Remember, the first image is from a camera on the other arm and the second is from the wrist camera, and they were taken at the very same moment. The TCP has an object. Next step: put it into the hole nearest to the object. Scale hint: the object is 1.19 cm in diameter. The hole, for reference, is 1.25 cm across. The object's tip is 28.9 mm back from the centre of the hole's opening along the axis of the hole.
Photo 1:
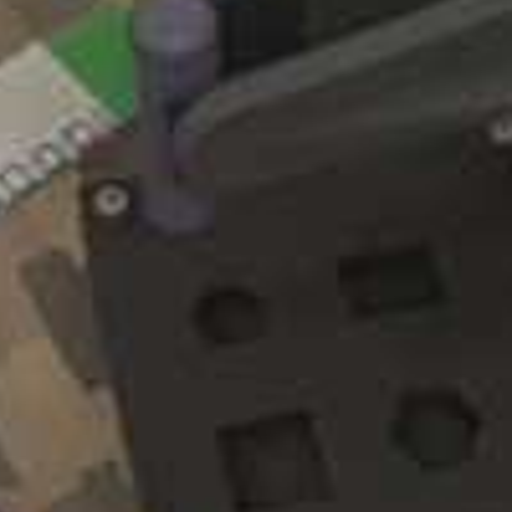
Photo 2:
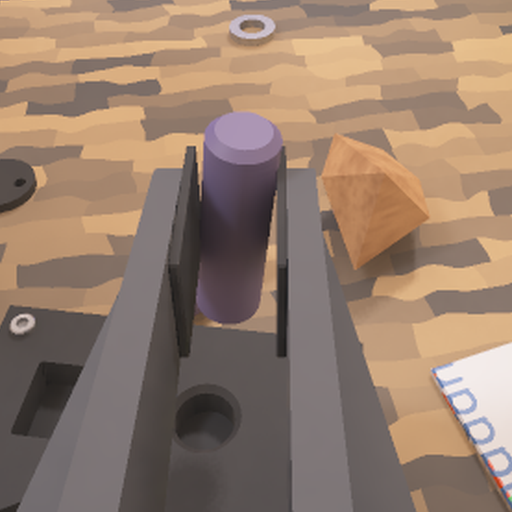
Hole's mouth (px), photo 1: (232, 312)
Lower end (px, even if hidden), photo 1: (182, 207)
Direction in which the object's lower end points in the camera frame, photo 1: [-0.01, 0.49, 0.87]
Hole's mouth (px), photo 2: (204, 417)
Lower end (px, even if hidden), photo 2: (228, 302)
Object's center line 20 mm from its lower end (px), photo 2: (234, 231)
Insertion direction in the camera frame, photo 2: [0.00, 0.76, 0.65]
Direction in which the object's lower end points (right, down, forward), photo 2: [-0.10, 0.75, 0.65]
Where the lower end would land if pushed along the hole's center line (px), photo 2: (233, 386)
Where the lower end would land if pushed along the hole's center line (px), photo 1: (184, 297)
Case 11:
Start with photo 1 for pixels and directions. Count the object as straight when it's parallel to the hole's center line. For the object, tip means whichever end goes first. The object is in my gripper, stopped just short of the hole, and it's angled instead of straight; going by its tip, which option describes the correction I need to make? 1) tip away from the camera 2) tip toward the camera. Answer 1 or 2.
1
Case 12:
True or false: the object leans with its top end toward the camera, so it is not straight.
False
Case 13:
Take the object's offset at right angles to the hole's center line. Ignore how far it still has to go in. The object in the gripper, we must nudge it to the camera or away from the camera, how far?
To the camera, 3 mm.
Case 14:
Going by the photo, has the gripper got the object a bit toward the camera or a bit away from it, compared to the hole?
A bit away from the camera, 3 mm.
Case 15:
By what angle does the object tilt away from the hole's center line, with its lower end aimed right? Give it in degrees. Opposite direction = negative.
1.2
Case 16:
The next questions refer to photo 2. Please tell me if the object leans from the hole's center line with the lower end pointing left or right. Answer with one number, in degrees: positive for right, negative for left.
-5.5
